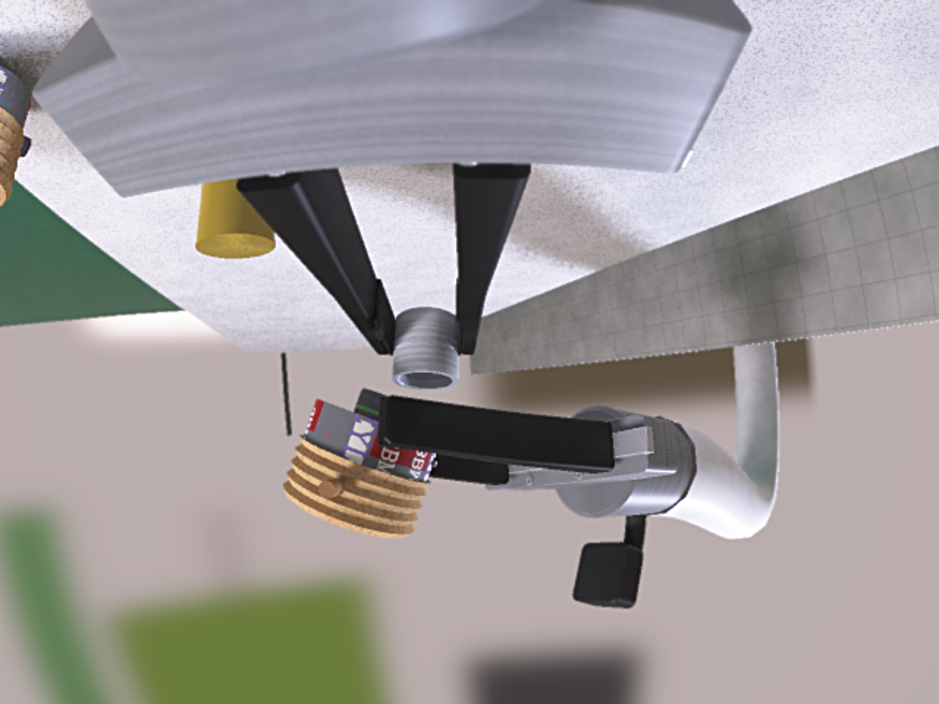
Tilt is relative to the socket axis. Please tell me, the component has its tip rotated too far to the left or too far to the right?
Too far to the right.
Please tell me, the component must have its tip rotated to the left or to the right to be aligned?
To the left.
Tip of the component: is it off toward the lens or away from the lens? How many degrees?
Toward the lens, 11.0°
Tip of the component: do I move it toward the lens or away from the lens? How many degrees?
Away from the lens, 11.0°
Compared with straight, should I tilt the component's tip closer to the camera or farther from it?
Farther from the camera.
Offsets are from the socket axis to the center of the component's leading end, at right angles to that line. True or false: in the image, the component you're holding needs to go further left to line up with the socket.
False
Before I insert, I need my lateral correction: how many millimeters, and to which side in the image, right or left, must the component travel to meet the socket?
14.4 mm, right
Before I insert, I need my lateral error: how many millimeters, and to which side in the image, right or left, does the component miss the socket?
14.4 mm, left
